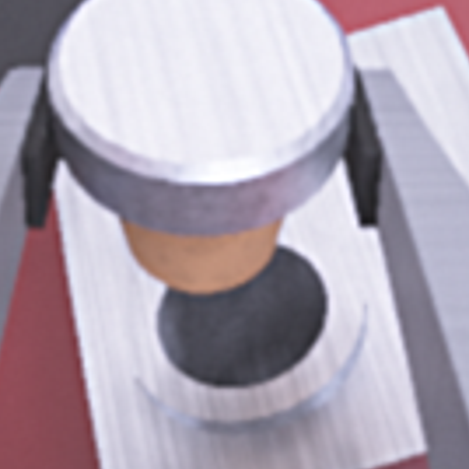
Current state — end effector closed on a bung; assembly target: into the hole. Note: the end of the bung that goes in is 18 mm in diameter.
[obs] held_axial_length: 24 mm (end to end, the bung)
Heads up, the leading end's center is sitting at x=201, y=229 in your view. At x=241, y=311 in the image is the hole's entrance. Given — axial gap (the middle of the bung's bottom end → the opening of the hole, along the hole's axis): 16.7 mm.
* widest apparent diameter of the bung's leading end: 152 px
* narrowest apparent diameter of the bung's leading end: 121 px
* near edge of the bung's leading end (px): x=223, y=289
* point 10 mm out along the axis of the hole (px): x=221, y=258
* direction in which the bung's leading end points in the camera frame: [0.02, 0.66, 0.75]
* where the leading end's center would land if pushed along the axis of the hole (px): x=236, y=320
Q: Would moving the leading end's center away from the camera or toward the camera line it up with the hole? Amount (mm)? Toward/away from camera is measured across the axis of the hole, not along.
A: away, 0.9 mm
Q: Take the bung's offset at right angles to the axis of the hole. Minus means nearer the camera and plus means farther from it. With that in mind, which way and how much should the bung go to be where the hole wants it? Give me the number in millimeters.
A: +0.9 mm
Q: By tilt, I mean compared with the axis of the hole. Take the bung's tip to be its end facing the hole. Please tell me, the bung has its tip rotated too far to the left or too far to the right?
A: Too far to the left.
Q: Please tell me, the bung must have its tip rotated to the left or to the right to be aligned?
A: To the right.
